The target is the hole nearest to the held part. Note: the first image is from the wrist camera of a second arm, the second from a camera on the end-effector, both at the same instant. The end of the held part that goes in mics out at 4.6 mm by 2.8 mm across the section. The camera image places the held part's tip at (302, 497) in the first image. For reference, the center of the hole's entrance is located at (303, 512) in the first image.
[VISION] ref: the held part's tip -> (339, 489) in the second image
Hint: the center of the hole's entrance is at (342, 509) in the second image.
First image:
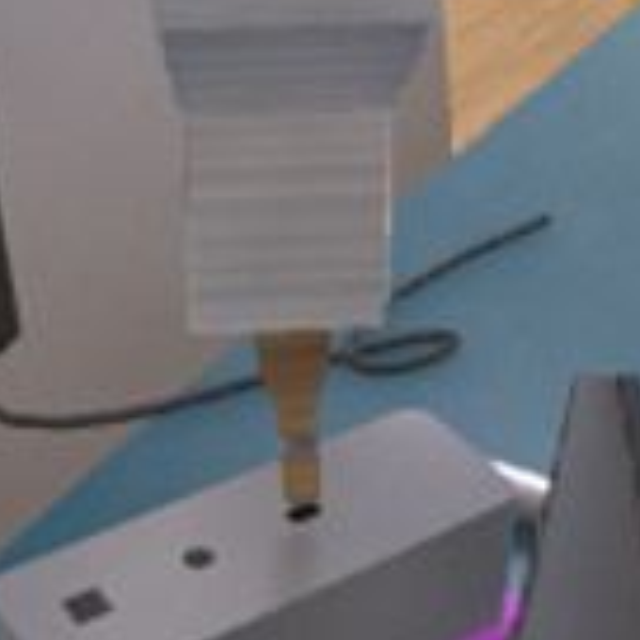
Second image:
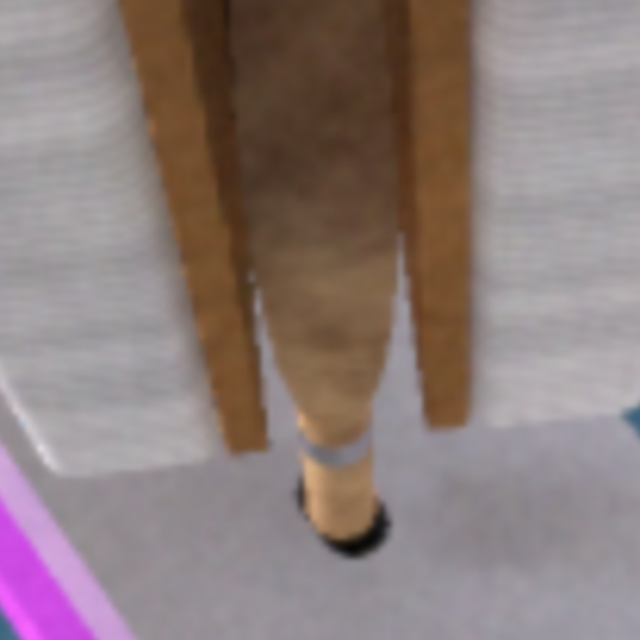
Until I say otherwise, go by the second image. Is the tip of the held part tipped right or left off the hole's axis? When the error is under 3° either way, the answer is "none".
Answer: none

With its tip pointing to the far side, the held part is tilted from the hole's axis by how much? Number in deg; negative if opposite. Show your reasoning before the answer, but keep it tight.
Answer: Tip at (339, 489)
30 mm back along its center line: (309, 117)
If it were straight, that would be at (287, 88)
The difference has a component of 31.2 px to the near side
At about 28.42 px/mm, that's 31.2 / 28.42 = 1.1 mm
Its rear end leans asin(1.1 / 30) = 2° that way, so its tip points to the far side
Answer: 2

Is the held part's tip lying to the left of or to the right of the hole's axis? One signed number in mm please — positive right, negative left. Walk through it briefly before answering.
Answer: Tip at (339, 489), hole at (342, 509)
Gap along the axis ≈ 2.4 mm
Pushed straight in, it lands at (342, 511)
Its miss has a component of 0.7 px left
Scale that way ≈ 22.94 px/mm
Offset = 0.7 / 22.94 = 0.0 mm
Answer: 0.0

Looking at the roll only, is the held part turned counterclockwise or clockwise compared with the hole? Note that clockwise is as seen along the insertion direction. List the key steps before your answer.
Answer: Across its tip, its midline runs from (306, 492) to (372, 485)
Matched to the hole, that would run from (312, 507) to (366, 470)
So it's rolled about 29° clockwise
Answer: clockwise
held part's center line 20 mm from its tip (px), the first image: (293, 363)
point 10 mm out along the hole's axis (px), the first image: (302, 448)
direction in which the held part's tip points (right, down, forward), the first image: [0.01, 0.79, 0.61]
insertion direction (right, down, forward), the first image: [-0.02, 0.80, 0.59]
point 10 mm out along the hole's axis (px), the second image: (330, 409)
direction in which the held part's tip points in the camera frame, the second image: [0.06, 0.39, 0.92]
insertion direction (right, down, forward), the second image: [0.08, 0.42, 0.90]
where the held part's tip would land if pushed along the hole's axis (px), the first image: (302, 512)
